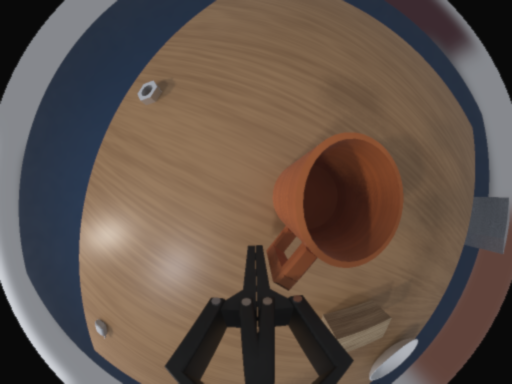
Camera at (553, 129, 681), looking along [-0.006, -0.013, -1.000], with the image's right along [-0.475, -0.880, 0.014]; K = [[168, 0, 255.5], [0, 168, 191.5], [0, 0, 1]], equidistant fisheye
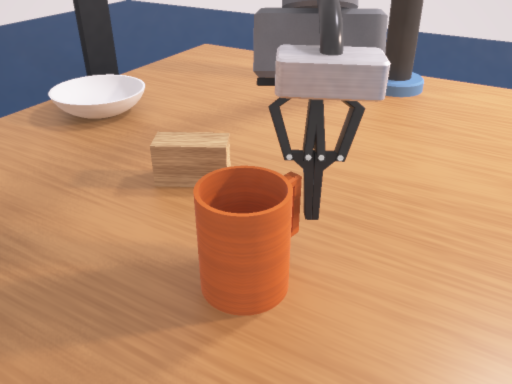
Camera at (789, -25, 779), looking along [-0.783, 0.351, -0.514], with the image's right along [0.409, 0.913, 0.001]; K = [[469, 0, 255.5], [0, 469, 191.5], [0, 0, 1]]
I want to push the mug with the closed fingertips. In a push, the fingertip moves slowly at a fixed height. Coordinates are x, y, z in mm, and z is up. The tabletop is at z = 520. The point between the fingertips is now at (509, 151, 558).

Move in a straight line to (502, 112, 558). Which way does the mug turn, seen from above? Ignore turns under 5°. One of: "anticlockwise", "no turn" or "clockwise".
anticlockwise
